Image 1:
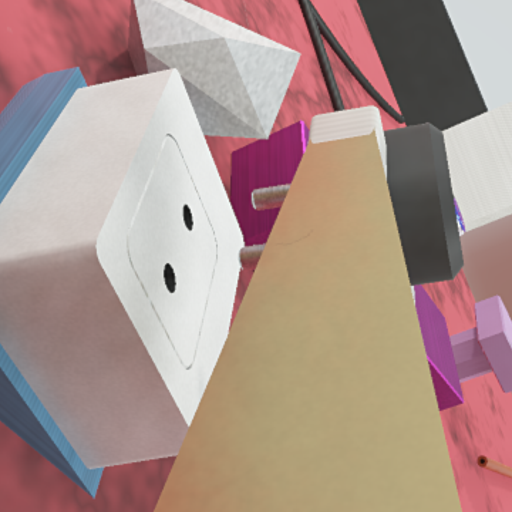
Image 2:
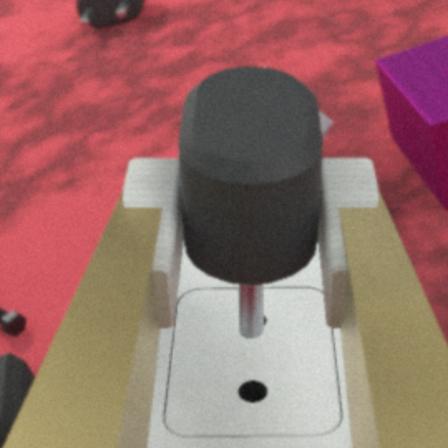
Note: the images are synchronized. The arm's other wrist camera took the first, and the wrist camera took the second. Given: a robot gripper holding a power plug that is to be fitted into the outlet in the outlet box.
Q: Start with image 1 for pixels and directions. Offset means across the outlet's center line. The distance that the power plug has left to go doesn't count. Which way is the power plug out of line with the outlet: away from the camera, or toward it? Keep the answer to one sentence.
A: It is out of line away from the camera.

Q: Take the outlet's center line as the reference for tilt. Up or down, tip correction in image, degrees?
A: Down 1.8°

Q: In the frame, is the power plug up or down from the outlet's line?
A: It's up from the line in the frame.

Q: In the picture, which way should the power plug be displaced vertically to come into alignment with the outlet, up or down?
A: Down
